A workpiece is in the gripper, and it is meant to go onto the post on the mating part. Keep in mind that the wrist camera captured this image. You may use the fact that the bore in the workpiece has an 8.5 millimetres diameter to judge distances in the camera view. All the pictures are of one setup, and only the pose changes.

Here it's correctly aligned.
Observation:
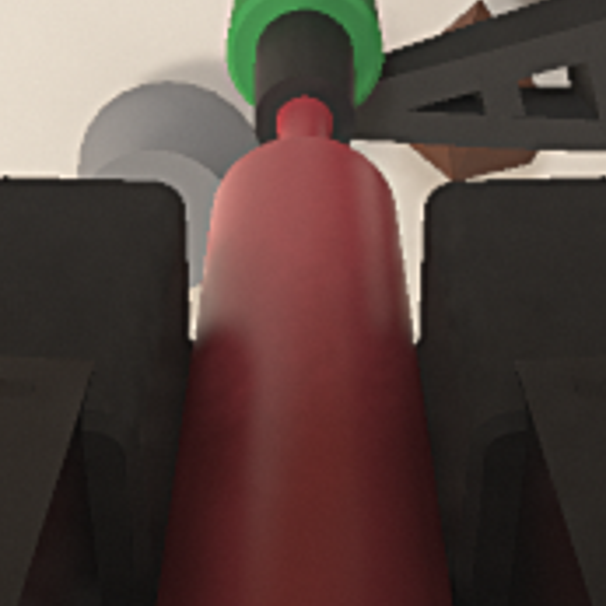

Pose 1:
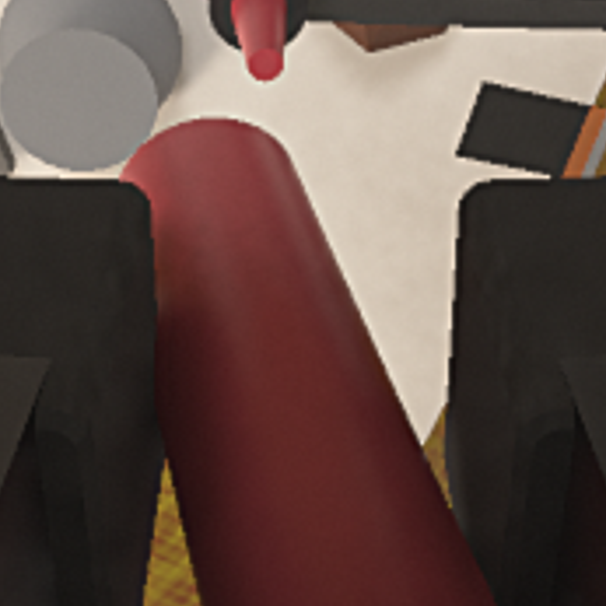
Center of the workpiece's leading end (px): [206, 195]

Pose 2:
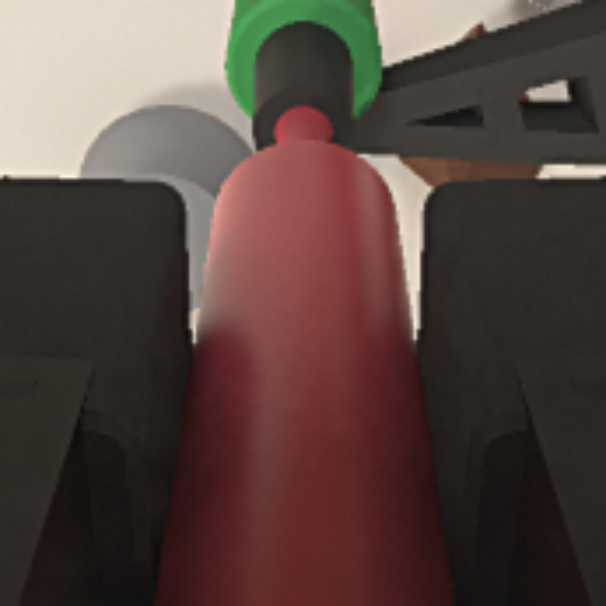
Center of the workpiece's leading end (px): [305, 221]

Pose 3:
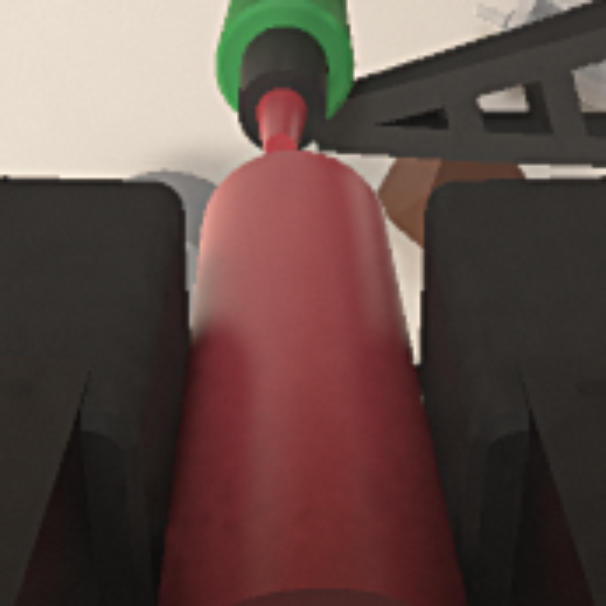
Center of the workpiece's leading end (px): [294, 232]

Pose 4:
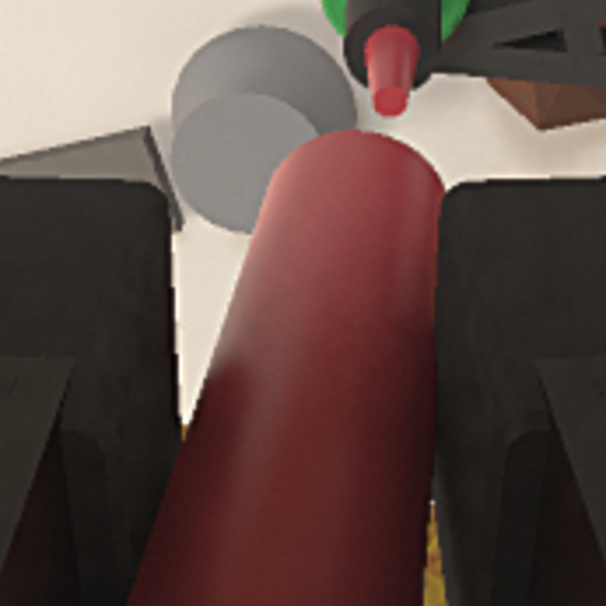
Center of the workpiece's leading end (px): [358, 209]

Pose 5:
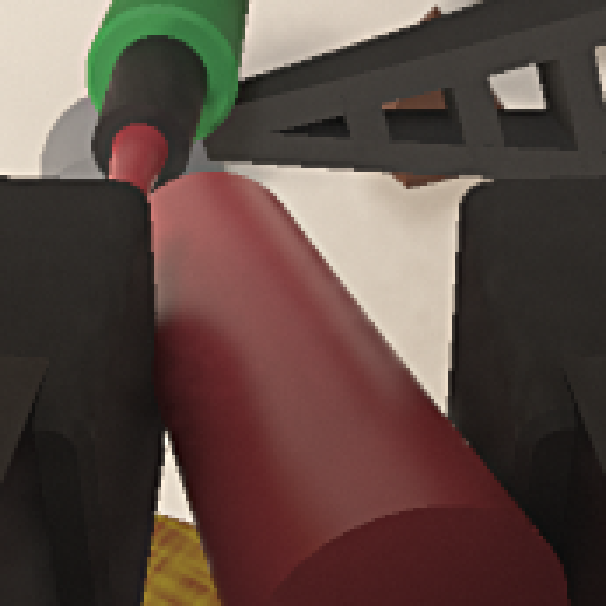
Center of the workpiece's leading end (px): [209, 256]

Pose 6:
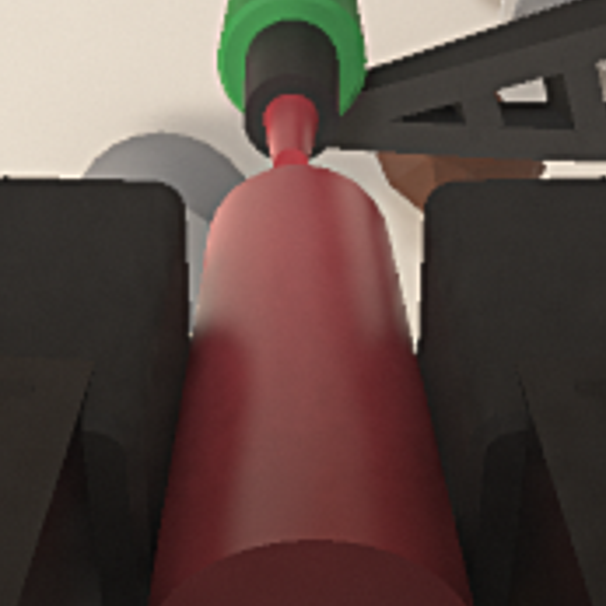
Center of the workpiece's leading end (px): [298, 248]
